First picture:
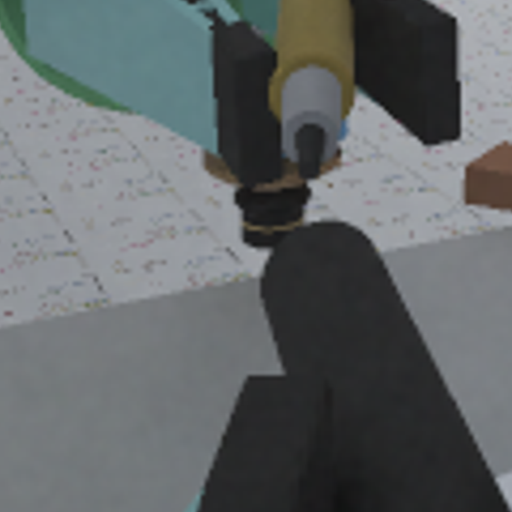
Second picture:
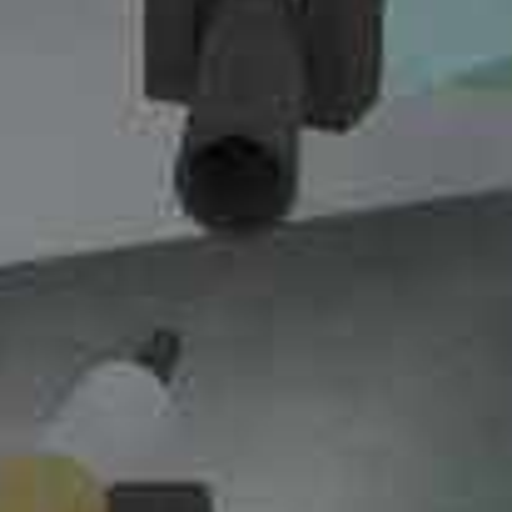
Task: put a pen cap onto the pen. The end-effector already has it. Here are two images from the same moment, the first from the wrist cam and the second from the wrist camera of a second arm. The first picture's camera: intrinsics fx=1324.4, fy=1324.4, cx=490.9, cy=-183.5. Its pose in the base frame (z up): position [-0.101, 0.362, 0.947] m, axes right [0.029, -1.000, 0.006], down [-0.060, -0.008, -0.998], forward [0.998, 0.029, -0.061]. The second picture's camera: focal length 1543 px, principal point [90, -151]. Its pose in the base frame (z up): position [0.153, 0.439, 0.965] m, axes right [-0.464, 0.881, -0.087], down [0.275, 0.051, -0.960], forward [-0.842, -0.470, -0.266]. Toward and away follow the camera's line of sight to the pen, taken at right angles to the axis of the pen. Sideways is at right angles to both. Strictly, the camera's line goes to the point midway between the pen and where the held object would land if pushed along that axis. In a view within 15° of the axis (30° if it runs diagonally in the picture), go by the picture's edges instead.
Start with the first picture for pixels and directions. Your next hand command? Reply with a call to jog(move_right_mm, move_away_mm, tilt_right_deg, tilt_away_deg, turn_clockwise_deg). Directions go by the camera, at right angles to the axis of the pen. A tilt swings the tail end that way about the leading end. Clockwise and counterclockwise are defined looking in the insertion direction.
jog(-1.6, 1.8, -11, 2, 0)
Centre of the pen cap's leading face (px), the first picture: [320, 277]
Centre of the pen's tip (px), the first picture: [309, 172]
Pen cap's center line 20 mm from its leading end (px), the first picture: [364, 384]
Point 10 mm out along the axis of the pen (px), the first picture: [307, 209]
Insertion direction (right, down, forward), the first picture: [-0.12, -0.16, 0.98]
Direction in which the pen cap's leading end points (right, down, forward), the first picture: [-0.31, -0.13, 0.94]
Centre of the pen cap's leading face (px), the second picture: [235, 182]
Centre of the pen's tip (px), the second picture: [167, 342]
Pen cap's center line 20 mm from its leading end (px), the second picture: [245, 107]
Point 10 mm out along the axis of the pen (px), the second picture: [200, 287]
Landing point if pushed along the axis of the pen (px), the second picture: [146, 320]
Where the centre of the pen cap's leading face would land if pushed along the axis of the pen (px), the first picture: [322, 158]
